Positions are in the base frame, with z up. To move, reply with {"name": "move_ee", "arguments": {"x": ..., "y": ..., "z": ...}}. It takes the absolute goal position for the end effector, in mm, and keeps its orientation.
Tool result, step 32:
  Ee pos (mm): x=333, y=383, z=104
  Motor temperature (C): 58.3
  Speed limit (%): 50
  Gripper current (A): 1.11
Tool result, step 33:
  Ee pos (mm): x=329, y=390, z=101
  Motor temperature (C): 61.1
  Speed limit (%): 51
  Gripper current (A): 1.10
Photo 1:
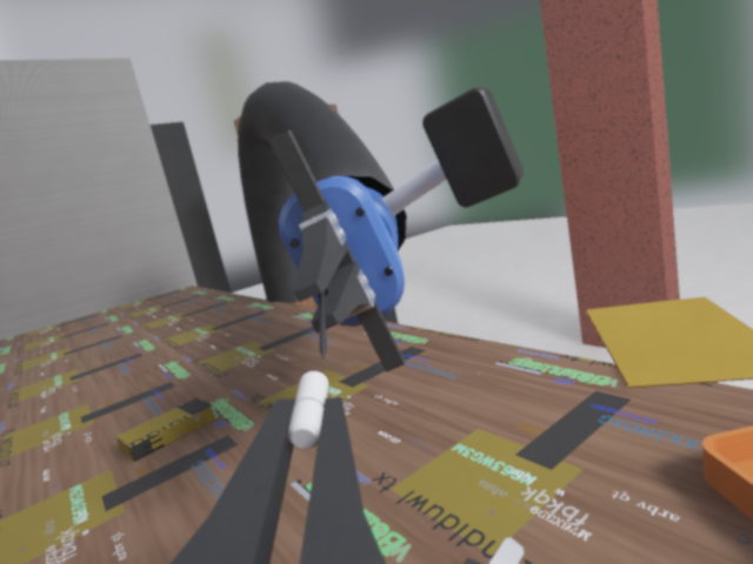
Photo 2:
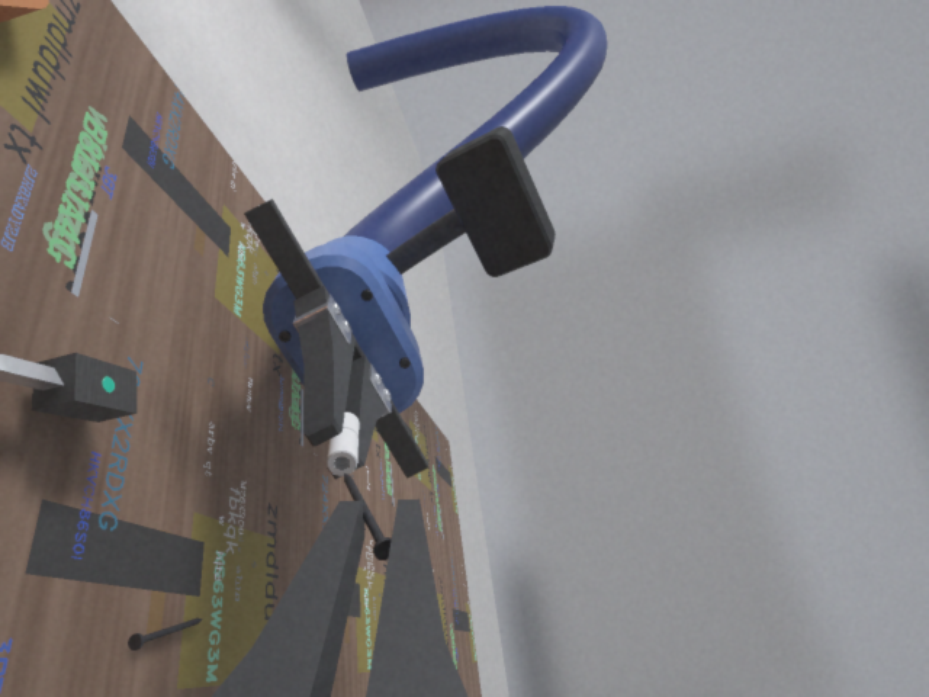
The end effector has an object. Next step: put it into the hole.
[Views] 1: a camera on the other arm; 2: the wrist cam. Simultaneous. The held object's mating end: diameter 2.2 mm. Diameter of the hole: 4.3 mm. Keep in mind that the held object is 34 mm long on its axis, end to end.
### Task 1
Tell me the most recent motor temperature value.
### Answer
61.1 C
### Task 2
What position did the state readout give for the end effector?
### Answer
x=329, y=390, z=101
